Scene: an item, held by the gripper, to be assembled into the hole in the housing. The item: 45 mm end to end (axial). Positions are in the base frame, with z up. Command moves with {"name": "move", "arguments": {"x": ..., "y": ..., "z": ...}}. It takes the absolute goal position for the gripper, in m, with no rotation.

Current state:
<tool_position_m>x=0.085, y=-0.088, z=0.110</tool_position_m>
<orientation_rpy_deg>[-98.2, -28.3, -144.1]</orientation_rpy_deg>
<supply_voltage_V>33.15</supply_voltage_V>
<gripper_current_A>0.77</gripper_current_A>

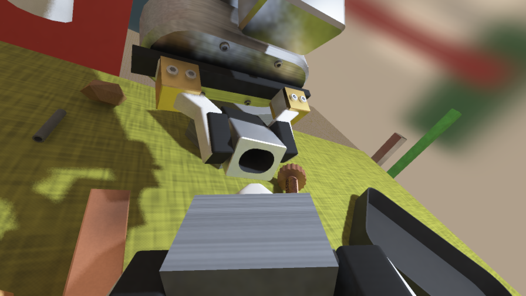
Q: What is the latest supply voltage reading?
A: 33.15 V
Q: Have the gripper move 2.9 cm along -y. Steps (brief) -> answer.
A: Now at x=0.085, y=-0.088, z=0.110
Move by x=0.000, y=-0.029, z=0.000
x: 0.085 + 0.000 = 0.085
y: -0.088 - 0.029 = -0.117
z: 0.110 + 0.000 = 0.110
So: {"name": "move", "arguments": {"x": 0.085, "y": -0.117, "z": 0.110}}
